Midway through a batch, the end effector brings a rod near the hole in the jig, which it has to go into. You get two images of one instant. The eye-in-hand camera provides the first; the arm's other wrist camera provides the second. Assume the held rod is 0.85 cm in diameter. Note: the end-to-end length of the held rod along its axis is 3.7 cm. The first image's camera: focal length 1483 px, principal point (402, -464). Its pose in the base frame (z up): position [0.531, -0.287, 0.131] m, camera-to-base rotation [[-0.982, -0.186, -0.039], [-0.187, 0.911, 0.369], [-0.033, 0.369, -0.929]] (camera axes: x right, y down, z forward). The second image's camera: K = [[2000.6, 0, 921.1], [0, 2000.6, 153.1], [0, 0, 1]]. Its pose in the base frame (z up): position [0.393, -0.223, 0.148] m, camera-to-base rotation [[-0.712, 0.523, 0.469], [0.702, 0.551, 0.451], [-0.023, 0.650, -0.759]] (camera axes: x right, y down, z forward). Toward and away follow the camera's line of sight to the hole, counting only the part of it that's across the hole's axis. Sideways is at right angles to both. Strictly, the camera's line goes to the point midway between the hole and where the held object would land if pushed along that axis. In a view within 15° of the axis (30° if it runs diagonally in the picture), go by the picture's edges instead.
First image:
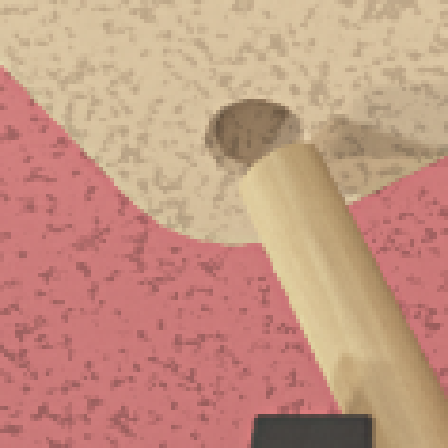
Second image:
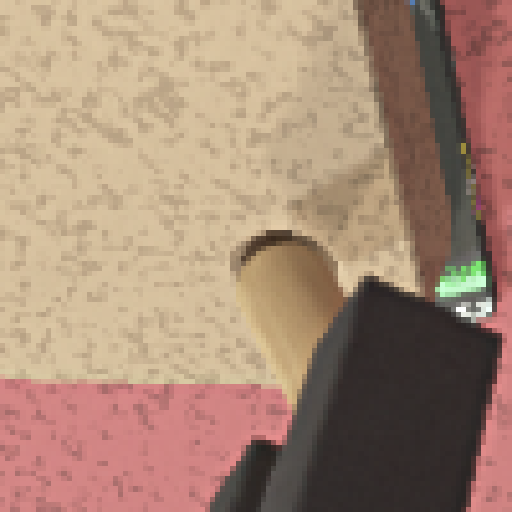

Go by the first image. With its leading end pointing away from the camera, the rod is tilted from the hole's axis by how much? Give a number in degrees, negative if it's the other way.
-13
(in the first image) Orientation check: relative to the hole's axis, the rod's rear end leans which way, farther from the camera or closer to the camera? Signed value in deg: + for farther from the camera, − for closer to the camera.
13
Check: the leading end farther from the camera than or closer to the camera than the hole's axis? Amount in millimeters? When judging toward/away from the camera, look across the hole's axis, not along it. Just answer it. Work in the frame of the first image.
Closer, 0.7 mm
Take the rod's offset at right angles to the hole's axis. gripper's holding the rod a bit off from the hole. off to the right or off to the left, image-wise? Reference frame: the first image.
to the right
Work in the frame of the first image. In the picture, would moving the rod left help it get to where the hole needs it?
Yes
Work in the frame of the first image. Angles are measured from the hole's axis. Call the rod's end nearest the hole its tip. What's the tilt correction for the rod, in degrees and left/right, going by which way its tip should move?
33° right
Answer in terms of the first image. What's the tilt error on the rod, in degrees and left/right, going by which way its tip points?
33° left
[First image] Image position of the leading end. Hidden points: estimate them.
(279, 171)
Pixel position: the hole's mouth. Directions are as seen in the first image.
(258, 140)
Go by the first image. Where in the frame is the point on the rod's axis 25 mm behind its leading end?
(401, 419)
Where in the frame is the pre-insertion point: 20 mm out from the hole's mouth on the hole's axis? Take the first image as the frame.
(230, 311)
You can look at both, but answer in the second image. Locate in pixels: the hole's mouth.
(288, 271)
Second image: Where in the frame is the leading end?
(283, 286)
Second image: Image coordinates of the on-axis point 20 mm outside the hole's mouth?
(226, 434)
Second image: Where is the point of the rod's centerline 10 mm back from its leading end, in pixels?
(310, 332)
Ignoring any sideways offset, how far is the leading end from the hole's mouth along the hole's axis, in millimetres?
4.3 mm
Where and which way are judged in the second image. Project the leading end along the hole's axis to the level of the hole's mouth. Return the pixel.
(295, 254)
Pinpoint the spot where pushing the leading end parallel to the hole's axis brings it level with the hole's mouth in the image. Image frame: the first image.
(283, 138)
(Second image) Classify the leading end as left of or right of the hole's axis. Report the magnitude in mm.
Right, 0.1 mm
